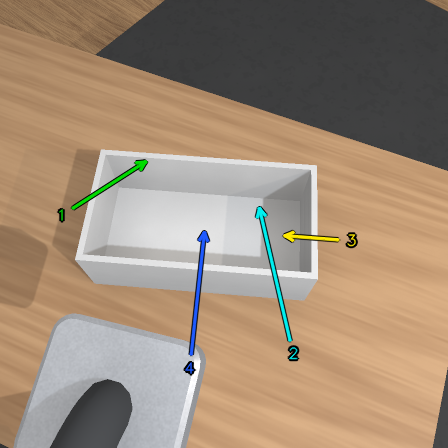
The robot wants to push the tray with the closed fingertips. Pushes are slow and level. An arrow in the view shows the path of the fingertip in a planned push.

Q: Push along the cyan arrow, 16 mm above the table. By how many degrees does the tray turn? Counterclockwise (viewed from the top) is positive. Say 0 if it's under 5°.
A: 40
